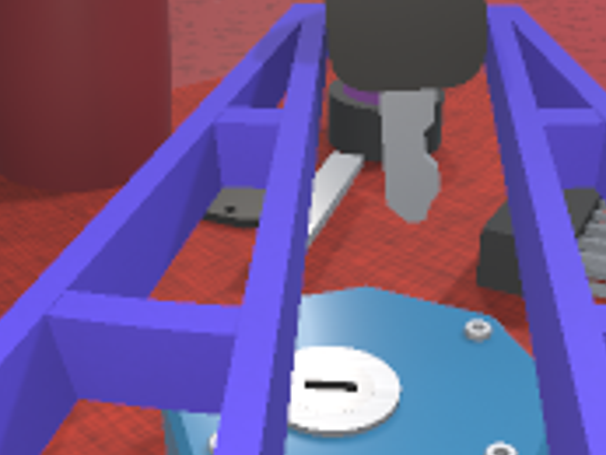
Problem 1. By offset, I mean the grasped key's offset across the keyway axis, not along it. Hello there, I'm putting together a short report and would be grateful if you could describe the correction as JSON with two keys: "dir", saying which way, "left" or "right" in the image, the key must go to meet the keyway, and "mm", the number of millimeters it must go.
{"dir": "left", "mm": 11.2}

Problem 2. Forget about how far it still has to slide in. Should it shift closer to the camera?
No

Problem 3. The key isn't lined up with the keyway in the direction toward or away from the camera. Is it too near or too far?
Too near

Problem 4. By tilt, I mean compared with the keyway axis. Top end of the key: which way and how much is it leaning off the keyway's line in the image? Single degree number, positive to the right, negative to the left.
-6°

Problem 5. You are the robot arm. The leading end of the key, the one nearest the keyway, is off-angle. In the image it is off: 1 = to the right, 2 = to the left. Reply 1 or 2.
1

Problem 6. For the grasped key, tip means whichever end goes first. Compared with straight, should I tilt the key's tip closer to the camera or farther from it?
Closer to the camera.

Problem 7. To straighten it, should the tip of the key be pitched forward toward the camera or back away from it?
The tip should be pitched forward toward the camera.

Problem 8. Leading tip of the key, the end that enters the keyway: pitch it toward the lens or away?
Toward the lens
